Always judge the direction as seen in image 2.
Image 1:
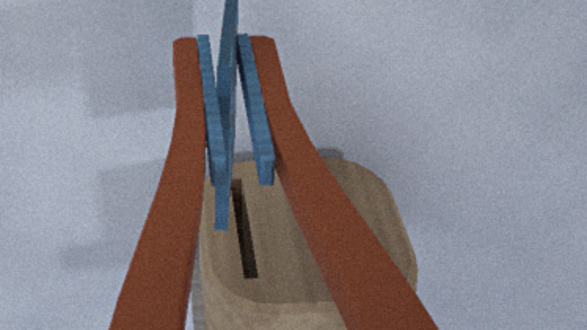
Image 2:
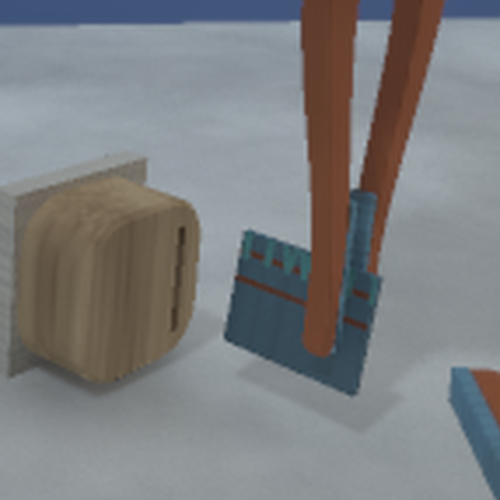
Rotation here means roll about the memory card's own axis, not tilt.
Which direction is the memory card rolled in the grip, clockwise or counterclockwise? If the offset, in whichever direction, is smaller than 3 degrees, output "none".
Clockwise
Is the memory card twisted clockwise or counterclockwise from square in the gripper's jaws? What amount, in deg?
Clockwise, 9 degrees
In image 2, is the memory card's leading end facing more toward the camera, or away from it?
Away
